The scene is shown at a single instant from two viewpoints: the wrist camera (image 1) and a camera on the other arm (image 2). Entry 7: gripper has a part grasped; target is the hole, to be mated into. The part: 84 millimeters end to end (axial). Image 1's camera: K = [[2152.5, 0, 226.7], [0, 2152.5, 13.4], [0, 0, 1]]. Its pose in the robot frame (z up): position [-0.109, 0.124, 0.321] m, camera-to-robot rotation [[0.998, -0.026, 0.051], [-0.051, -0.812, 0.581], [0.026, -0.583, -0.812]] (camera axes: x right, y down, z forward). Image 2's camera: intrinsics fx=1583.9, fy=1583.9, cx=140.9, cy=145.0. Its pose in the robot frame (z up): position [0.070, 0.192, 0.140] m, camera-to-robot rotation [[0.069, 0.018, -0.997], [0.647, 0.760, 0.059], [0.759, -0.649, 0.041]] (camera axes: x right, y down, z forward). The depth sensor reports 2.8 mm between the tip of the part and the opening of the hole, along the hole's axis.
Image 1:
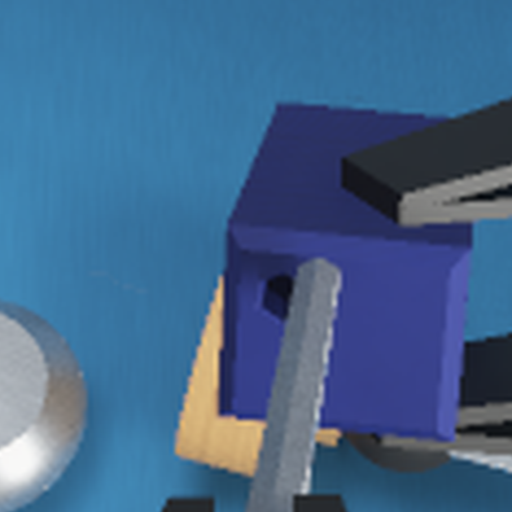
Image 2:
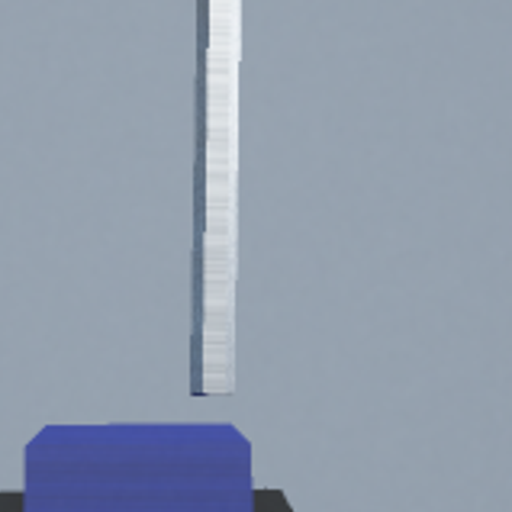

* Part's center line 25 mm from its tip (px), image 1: (301, 372)
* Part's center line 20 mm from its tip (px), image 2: (215, 200)
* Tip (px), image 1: (318, 277)

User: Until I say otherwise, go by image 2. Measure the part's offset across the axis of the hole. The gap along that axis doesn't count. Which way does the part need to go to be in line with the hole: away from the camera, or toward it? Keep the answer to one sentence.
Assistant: It needs to go away from the camera.

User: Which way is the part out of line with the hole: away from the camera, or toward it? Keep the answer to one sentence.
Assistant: It is out of line toward the camera.
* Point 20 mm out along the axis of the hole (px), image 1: (256, 378)
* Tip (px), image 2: (211, 396)
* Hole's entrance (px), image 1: (282, 297)

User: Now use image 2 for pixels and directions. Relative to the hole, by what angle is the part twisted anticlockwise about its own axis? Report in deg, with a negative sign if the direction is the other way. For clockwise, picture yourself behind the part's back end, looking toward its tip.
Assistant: 2.5

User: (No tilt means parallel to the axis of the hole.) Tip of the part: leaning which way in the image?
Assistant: Left

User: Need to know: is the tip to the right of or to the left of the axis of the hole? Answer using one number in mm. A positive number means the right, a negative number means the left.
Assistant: 3.7

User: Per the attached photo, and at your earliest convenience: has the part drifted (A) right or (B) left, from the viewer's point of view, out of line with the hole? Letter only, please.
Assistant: A
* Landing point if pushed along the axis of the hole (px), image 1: (321, 267)
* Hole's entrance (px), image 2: (176, 424)
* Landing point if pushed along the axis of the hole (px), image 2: (212, 423)
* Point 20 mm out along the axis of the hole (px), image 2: (173, 232)
